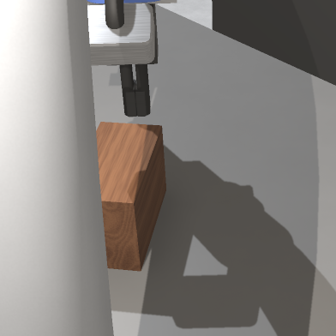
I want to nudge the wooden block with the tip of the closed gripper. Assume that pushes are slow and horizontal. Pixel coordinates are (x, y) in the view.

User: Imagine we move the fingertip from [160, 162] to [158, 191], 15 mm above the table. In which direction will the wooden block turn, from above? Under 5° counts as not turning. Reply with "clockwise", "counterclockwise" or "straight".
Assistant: clockwise
